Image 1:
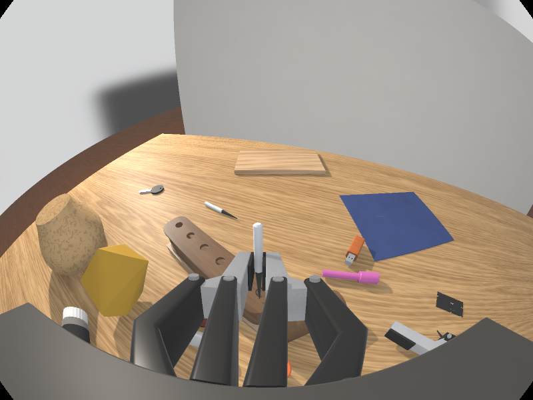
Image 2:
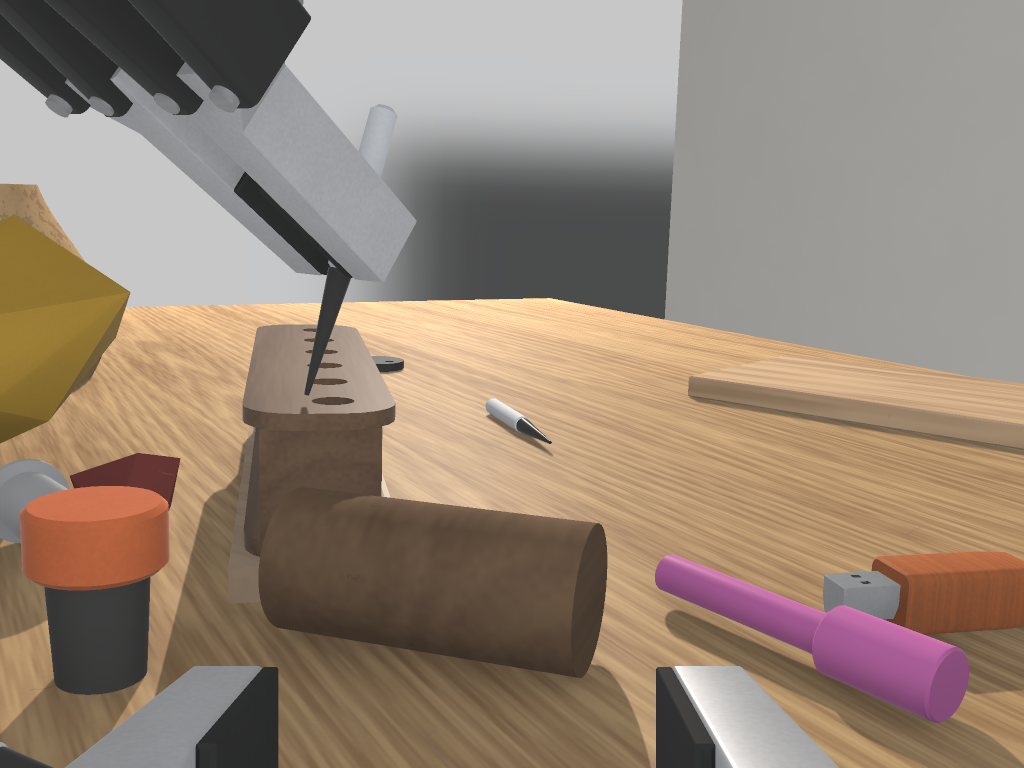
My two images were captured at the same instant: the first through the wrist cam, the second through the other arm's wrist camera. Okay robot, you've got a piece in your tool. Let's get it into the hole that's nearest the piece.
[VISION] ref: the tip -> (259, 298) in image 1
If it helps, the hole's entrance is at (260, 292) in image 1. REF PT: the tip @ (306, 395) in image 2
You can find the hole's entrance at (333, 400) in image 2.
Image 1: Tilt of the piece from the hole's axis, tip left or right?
left

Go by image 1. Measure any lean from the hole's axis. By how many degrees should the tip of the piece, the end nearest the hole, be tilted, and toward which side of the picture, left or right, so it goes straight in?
2° to the right

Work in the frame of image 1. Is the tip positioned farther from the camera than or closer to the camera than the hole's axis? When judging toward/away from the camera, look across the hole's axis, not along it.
closer

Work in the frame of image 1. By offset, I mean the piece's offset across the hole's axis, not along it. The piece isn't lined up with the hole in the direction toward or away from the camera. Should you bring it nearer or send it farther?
Farther

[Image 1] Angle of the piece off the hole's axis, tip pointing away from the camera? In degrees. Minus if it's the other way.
-20

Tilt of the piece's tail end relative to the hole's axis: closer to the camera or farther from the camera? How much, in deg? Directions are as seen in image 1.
farther, 20°
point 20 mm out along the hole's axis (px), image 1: (260, 279)
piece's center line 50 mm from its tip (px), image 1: (258, 242)
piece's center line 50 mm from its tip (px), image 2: (369, 164)
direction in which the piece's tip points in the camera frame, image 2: [-0.25, 0.96, -0.10]
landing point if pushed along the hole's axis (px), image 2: (306, 404)
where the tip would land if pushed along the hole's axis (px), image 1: (259, 299)
